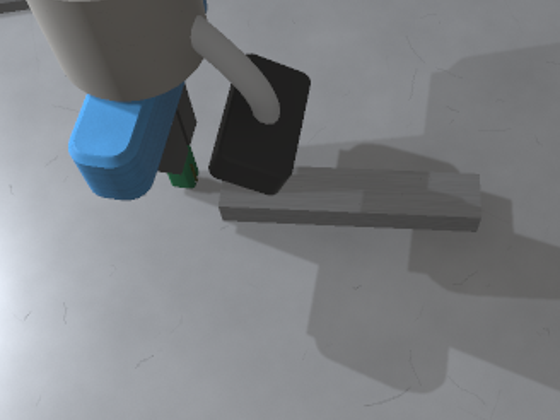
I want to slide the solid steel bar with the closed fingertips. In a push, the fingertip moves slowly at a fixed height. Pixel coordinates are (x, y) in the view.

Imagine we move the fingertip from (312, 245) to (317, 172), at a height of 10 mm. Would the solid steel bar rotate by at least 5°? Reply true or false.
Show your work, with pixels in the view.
In the view, it goes mostly up.
The center of mass is at (350, 197).
The push's line passes left of the center of mass.
Pushing up, left of the center of mass, turns it clockwise.
Answer: true
